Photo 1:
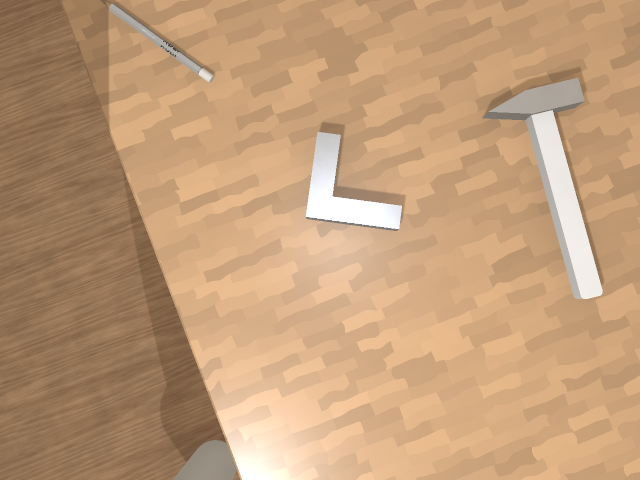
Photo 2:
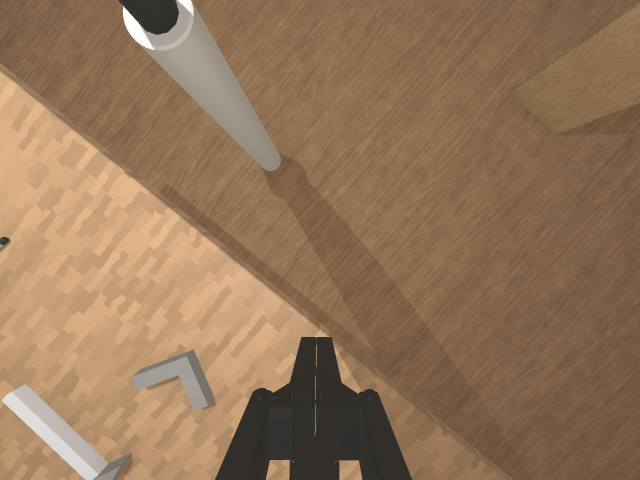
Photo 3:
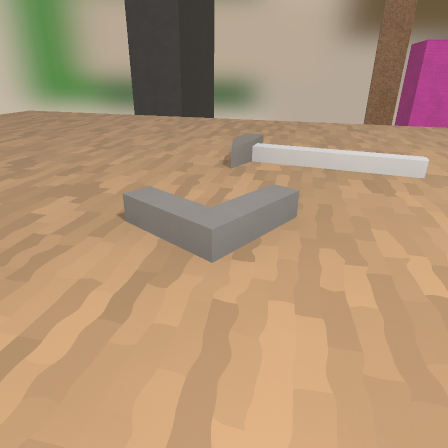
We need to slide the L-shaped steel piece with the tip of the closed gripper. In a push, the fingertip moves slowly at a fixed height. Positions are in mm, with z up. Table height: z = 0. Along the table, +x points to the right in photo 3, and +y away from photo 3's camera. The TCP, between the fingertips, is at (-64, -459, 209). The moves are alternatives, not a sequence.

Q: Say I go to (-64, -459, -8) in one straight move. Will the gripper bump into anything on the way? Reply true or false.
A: true

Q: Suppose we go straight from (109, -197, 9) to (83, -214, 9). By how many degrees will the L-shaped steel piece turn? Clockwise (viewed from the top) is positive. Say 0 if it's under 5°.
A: 0

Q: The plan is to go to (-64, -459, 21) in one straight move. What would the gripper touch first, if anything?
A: Nothing

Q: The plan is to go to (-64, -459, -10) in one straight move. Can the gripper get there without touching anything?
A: No

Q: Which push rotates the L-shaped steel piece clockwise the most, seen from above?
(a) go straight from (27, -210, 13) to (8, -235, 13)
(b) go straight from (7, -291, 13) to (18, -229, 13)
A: (b)

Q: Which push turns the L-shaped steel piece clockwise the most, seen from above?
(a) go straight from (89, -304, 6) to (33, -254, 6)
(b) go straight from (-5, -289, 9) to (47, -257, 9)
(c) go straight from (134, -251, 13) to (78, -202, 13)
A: (a)

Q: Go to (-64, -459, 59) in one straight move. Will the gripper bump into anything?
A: No

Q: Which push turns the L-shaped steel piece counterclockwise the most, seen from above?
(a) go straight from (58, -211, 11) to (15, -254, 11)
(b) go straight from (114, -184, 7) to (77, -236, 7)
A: (a)
